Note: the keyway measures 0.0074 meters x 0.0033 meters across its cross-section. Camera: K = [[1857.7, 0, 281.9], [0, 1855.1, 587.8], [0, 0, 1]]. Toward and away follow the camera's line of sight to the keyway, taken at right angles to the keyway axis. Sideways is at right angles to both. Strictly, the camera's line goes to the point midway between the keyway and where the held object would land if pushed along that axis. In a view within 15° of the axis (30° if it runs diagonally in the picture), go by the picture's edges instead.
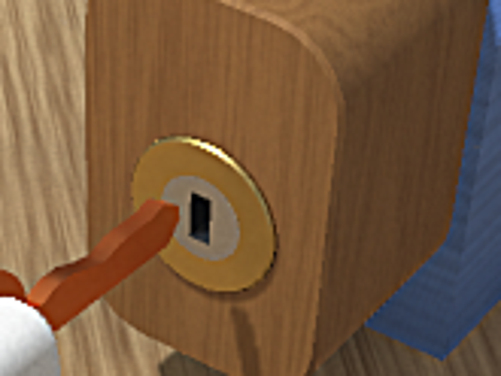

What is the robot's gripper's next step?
Roll the held key 7 degrees clockwise, as seen from its back end. Shift the held key 3.3 mm down in the image and 5.3 mm away from the camera. Then guide it straight in.
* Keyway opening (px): (200, 218)
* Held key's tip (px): (171, 209)
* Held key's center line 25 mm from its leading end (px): (53, 298)
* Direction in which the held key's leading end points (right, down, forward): [0.54, -0.56, 0.63]
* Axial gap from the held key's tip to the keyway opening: 8.1 mm
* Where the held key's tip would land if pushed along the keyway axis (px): (205, 181)
